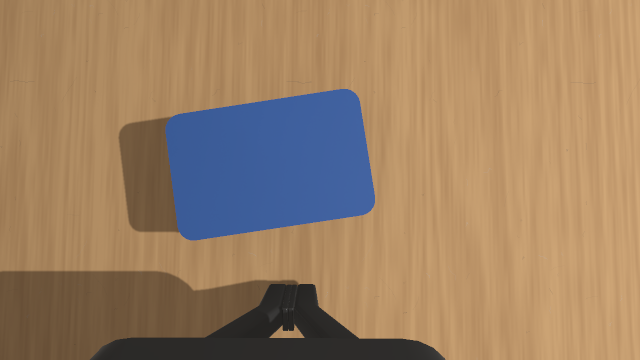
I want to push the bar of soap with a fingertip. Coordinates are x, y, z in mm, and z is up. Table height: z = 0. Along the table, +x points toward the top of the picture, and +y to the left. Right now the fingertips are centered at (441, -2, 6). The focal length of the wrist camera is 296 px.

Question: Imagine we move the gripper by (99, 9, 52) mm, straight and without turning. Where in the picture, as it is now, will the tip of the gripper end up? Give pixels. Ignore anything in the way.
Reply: (252, 59)

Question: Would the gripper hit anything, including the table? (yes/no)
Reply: yes

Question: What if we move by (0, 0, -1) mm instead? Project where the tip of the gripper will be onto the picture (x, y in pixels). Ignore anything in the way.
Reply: (292, 293)

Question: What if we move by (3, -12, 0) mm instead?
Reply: (315, 289)
